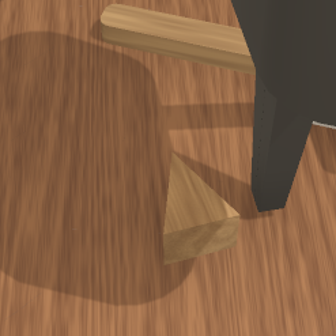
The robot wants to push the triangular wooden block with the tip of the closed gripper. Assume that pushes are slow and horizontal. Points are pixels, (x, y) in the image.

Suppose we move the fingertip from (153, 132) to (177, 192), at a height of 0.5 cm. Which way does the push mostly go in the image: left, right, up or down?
down

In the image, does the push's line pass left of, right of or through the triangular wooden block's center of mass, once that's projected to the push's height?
Through it

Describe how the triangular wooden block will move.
It slides along with almost no turn.
